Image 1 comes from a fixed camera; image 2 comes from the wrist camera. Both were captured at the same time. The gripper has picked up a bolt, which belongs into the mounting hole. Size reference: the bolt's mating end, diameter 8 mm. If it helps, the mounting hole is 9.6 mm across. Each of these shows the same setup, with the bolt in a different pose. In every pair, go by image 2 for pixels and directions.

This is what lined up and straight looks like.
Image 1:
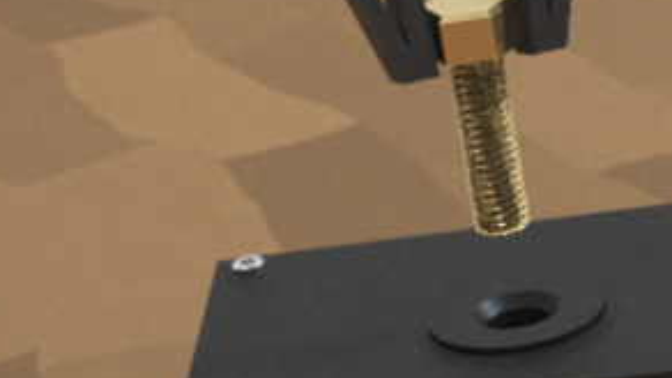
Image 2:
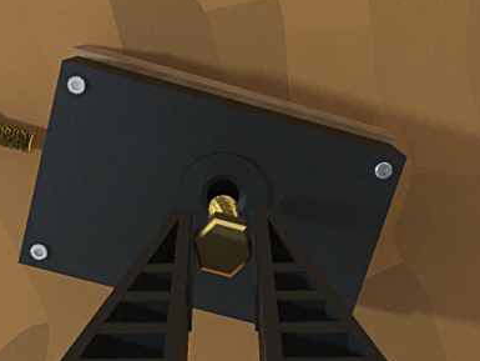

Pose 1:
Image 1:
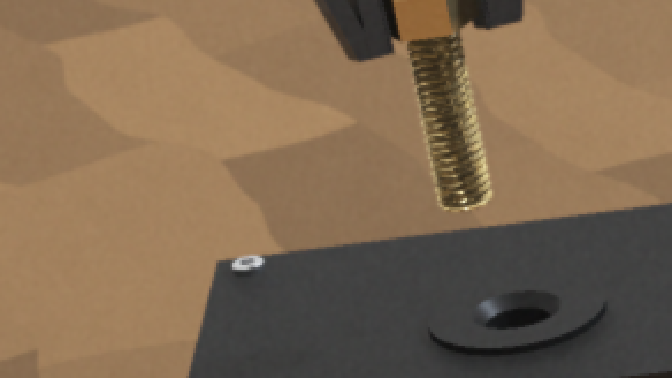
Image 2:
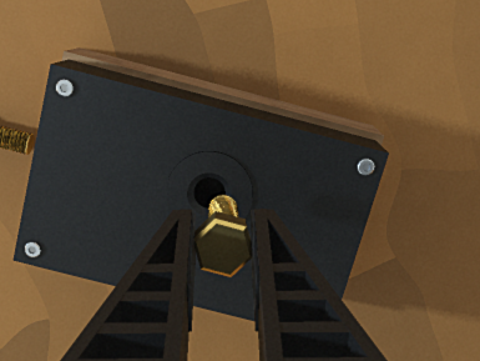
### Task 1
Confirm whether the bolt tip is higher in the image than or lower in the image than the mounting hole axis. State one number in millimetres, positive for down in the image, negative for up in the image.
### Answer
-0.7

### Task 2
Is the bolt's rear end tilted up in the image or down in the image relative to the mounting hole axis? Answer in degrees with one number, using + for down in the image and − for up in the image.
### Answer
0
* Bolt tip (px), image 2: [223, 208]
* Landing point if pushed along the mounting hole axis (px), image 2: [225, 192]

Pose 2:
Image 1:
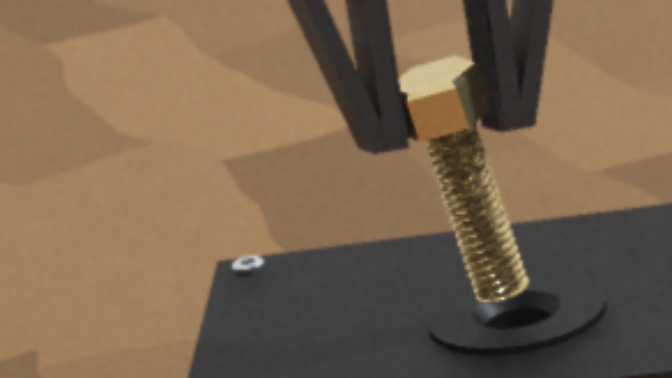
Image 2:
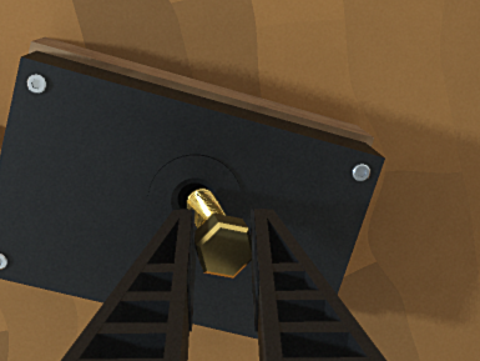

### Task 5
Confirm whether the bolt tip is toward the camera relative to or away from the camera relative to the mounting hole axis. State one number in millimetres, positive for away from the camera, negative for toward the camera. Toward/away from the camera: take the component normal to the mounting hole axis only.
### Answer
-0.6

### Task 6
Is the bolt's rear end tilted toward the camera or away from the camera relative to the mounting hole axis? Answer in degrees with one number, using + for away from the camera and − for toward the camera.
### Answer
4
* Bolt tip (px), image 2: [201, 202]
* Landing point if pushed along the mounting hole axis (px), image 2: [200, 198]

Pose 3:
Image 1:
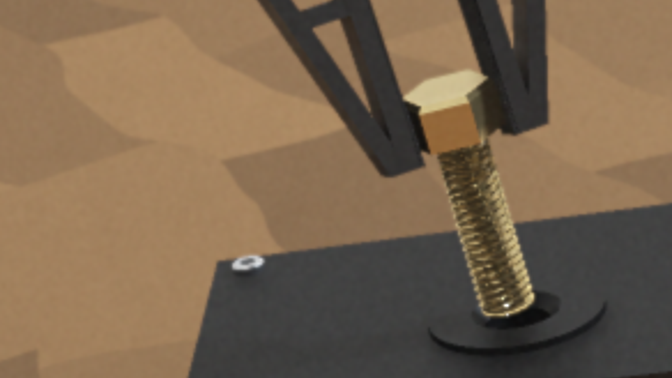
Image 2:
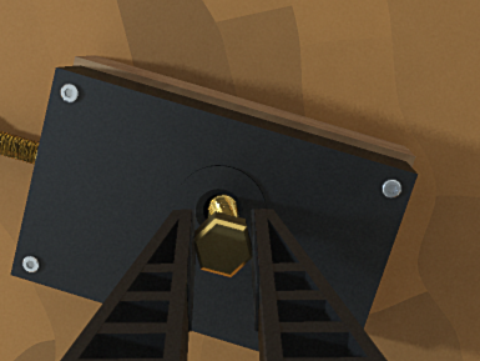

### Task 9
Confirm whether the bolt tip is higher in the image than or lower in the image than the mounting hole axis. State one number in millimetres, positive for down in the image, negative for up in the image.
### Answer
-1.3

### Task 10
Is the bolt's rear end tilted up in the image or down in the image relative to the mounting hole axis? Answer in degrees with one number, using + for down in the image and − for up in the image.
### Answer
2
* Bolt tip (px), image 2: [223, 208]
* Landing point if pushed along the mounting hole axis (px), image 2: [223, 207]
